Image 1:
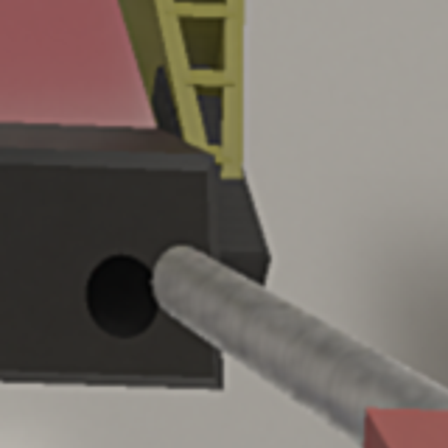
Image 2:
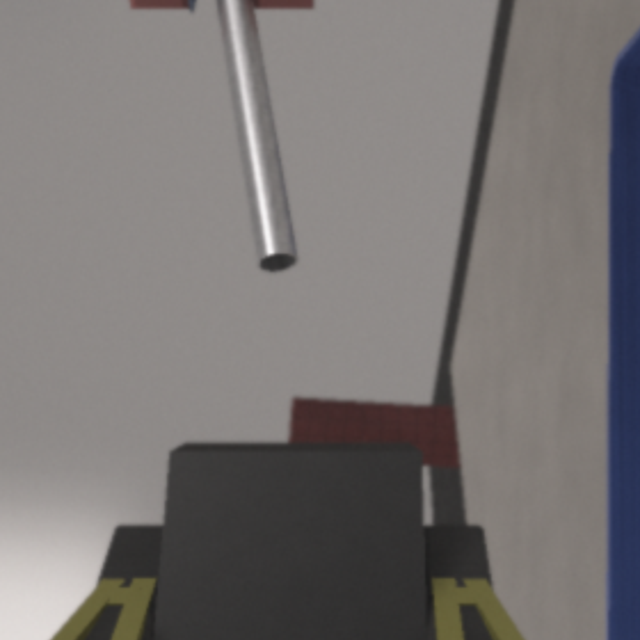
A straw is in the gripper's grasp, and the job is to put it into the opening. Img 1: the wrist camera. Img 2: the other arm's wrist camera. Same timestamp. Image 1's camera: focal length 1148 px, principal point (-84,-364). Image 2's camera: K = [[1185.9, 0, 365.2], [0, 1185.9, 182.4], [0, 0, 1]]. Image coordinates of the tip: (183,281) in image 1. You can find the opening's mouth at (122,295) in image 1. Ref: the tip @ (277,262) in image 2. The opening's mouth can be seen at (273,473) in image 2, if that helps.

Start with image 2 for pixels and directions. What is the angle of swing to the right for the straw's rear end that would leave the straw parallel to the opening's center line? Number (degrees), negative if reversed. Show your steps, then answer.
Tip at (277,262)
30 mm back along its center line: (249,91)
If it were straight, that would be at (284,85)
The difference has a component of 35.2 px to the left
At about 6.56 px/mm, that's 35.2 / 6.56 = 5.4 mm
Its rear end leans asin(5.4 / 30) = 10° that way, so its tip points to the right
Final answer: 10
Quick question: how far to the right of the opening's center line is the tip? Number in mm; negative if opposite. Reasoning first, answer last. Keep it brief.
Tip at (277,262), opening at (273,473)
Gap along the axis ≈ 27.8 mm
Pushed straight in, it lands at (269,457)
Its miss has a component of 4.6 px to the left
Scale that way ≈ 7.63 px/mm
Offset = 4.6 / 7.63 = 0.6 mm
Final answer: -0.6
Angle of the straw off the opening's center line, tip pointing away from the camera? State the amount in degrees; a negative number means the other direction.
-2
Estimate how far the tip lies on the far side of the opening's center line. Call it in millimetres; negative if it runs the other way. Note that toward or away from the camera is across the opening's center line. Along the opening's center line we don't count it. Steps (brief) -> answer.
Image 2: tip at (277,262), opening at (273,473)
Image 1: tip at (183,281), opening at (122,295)
Let g be the gap along the axis, d the offset away from image 2's camera, and s the offset to the right in image 2
s ≈ -0.6 mm
In image 2 it looks 28.7 mm out along the axis: 0.96 g - 0.27 d = 28.7
In image 1 it looks 2.8 mm out along the axis: 0.28 g + 0.75 d - 0.6 s = 2.8
Solving: g = 27.9 mm, d = -7.2 mm
Final answer: -7.2
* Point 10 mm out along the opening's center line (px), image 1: (142,319)
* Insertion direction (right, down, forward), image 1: [-0.03, 0.30, 0.95]
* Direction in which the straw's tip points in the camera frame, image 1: [-0.21, 0.26, 0.94]
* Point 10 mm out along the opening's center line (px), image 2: (276,401)
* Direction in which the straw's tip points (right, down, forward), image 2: [0.18, 0.84, -0.51]
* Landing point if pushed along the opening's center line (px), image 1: (121,225)
